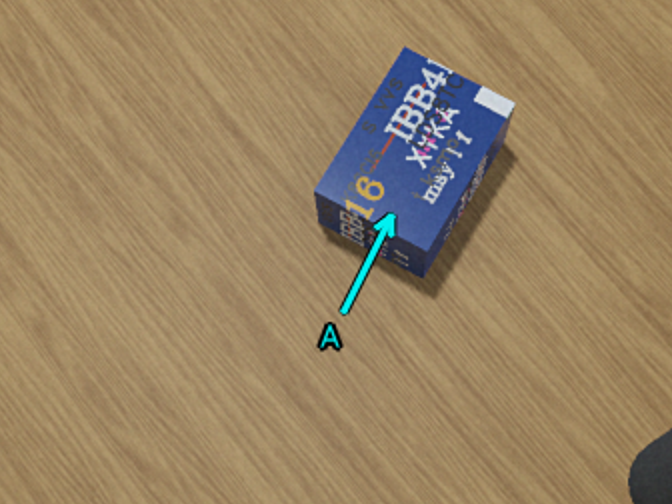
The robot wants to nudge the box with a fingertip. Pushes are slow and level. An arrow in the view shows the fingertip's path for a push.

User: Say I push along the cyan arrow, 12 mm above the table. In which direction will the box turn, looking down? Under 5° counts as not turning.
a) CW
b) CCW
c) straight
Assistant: c
